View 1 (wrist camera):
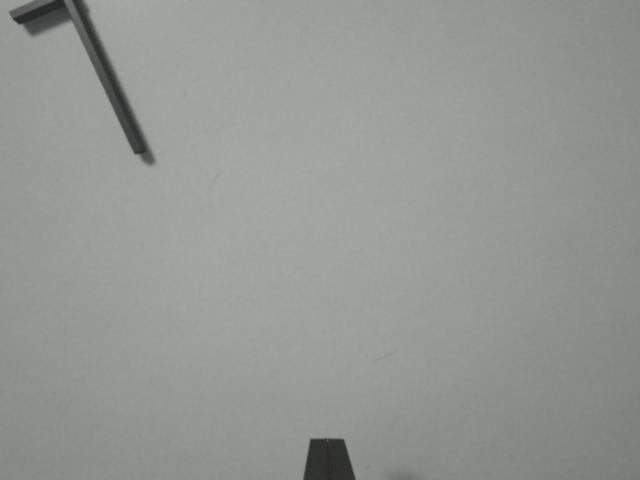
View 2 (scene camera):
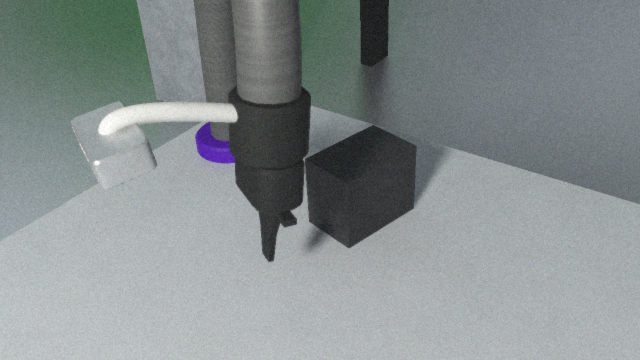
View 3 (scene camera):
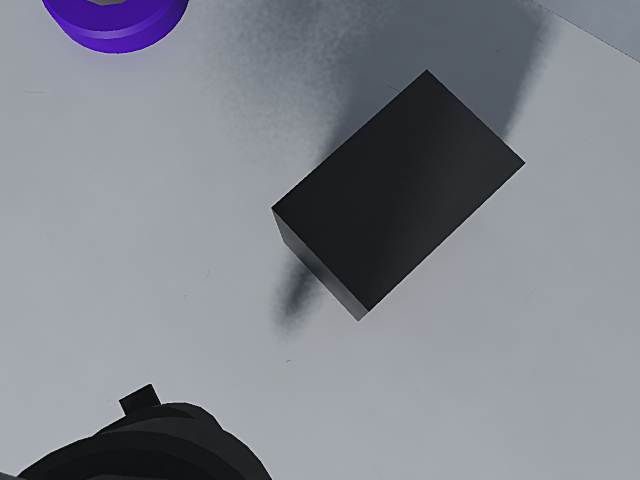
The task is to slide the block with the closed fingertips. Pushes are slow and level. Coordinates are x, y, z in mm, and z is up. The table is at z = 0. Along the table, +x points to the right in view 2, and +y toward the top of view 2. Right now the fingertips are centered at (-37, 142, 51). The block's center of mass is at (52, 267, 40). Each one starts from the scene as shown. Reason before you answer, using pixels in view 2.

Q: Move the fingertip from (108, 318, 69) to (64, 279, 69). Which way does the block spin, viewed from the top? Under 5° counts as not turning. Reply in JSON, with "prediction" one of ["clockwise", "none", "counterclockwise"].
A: Center of mass: (361, 184)
Path: (410, 134) to (372, 154)
Looking along the push, its line passes 1 mm right of the center of mass.
That leaves almost no lever to turn it.
Answer: {"prediction": "none"}

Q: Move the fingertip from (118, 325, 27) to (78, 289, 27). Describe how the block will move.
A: Center of mass: (361, 184)
Path: (417, 163) to (384, 182)
Looking along the push, its line passes 1 mm left of the center of mass.
That leaves almost no lever to turn it.
Answer: It slides along with almost no turn.
